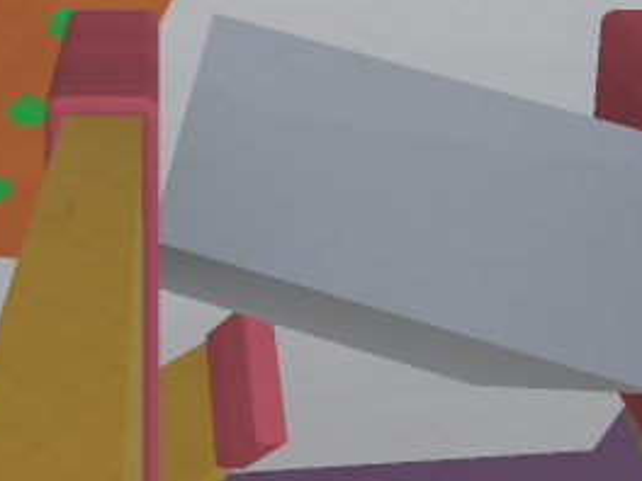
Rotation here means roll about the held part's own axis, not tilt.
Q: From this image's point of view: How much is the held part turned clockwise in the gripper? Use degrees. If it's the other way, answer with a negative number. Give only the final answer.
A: +16.3
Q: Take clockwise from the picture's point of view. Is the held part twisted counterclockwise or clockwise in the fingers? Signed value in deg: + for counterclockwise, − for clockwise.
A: -16.3
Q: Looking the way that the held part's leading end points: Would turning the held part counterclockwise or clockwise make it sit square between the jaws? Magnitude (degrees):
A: Counterclockwise, 16.3°
